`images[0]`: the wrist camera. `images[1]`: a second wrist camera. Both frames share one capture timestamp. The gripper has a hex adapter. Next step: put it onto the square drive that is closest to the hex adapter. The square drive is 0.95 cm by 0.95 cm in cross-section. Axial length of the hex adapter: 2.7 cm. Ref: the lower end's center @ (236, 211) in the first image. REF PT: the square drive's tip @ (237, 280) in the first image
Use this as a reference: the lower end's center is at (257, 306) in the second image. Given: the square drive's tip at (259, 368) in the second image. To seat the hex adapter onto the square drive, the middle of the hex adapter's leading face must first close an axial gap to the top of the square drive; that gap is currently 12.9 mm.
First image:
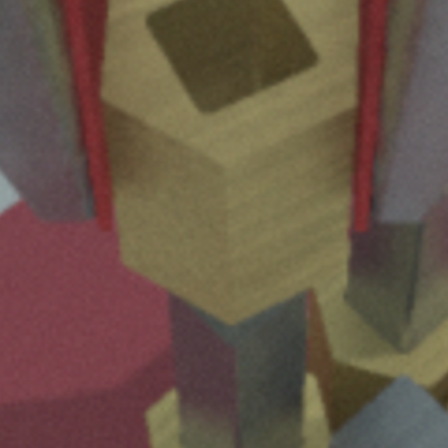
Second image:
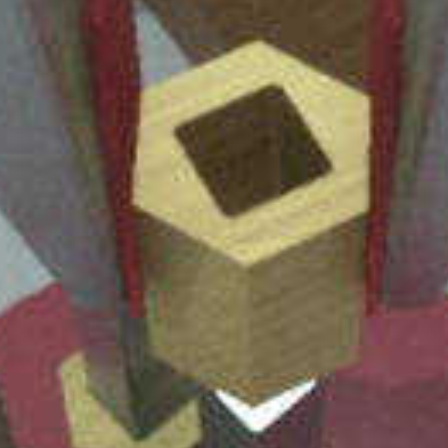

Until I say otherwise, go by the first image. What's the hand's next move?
Twist the hex adapter 14.7° anticlockwise, as seen from its rear end. Then guide it straight on.
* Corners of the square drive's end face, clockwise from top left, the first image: (162, 278), (240, 214), (312, 283), (234, 349)
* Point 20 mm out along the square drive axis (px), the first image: (234, 171)
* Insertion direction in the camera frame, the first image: [0.00, 0.53, 0.85]
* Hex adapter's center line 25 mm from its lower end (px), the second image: (253, 160)
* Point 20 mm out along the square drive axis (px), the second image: (256, 268)
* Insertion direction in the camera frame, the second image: [0.00, 0.53, 0.85]
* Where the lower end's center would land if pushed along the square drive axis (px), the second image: (258, 369)
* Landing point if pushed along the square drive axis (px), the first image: (238, 280)
